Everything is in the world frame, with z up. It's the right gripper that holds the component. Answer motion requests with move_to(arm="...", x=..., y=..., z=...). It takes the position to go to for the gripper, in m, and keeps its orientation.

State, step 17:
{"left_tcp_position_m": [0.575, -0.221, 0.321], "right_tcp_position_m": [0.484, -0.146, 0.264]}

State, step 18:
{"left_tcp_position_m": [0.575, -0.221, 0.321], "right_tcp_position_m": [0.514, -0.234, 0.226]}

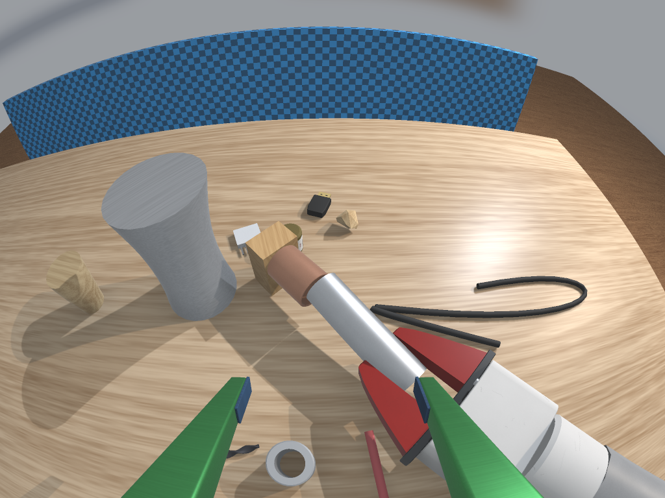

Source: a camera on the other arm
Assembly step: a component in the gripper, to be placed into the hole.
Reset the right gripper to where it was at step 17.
move_to(arm="right", x=0.484, y=-0.146, z=0.264)
